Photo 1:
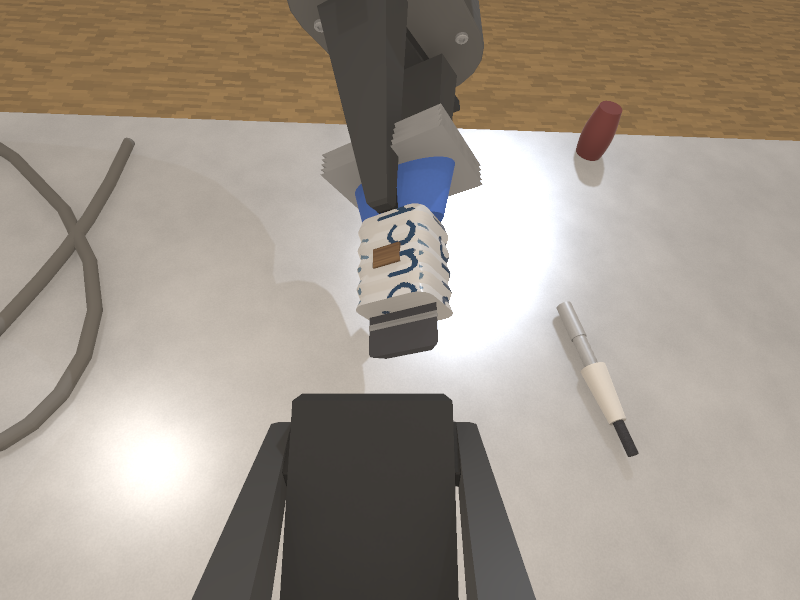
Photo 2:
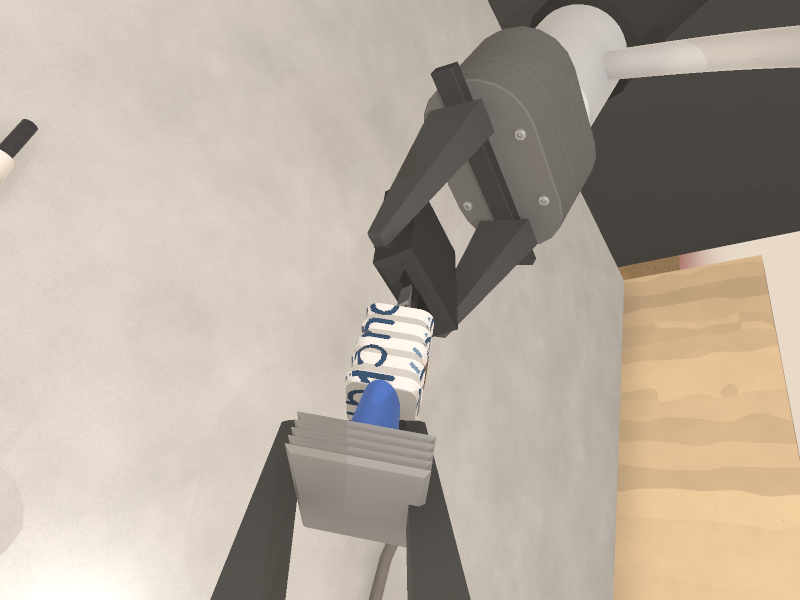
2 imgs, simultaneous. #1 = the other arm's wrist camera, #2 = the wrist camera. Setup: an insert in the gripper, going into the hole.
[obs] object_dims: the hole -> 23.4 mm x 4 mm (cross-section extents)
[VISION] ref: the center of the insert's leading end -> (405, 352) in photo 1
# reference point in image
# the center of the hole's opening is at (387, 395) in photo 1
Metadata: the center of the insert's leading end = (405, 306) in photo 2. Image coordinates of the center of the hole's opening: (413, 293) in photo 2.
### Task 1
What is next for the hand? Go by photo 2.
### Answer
Swing the insert's tail end 6° right and 4° toward the camera, pivoting on its tip. Turn it 30° counterclockwise, as seen from its tail end. Shift the insert 2.6 mm right and 4.3 mm away from the camera. Then push it straight in.
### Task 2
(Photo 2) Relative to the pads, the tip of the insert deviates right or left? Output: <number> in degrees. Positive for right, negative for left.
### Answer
11
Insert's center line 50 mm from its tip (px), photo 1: (403, 208)
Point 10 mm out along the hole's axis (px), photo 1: (387, 360)
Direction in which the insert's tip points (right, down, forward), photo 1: [0.01, 0.91, -0.42]
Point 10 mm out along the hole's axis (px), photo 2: (412, 311)
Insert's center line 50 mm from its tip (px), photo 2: (375, 431)
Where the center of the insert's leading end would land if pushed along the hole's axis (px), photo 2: (407, 284)
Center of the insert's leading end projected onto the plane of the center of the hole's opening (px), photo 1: (405, 395)
